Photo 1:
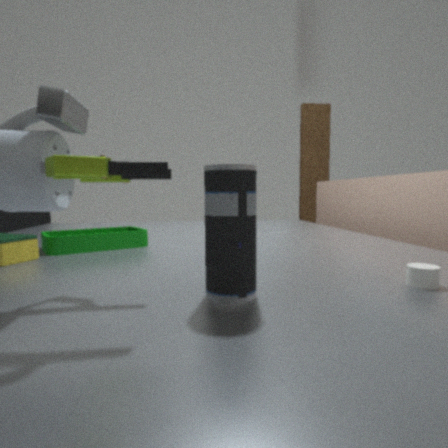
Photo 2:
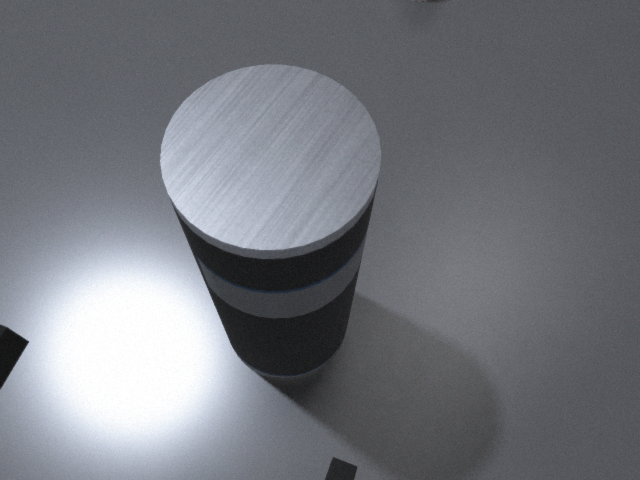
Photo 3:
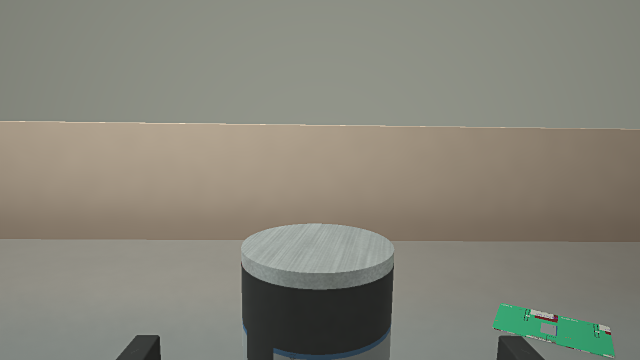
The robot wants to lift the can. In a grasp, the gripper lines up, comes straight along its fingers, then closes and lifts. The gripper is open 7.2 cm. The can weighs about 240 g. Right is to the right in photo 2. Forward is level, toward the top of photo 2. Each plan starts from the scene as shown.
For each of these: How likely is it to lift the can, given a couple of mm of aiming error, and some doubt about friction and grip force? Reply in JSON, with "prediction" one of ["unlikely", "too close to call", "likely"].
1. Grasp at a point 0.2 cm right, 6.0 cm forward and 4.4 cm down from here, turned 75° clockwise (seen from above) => {"prediction": "unlikely"}
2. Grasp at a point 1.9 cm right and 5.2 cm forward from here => {"prediction": "likely"}
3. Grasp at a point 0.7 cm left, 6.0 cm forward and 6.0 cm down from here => {"prediction": "unlikely"}
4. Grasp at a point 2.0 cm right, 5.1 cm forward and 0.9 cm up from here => {"prediction": "too close to call"}
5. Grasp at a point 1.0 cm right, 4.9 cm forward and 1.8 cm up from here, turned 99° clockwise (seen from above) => {"prediction": "unlikely"}
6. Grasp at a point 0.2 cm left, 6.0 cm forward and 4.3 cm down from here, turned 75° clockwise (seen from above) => {"prediction": "unlikely"}
